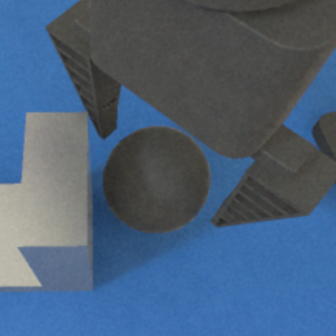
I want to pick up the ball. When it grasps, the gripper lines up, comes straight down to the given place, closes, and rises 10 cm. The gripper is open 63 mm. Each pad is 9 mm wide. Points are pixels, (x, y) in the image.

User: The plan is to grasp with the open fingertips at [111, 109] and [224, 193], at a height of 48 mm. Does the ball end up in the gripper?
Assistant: No.
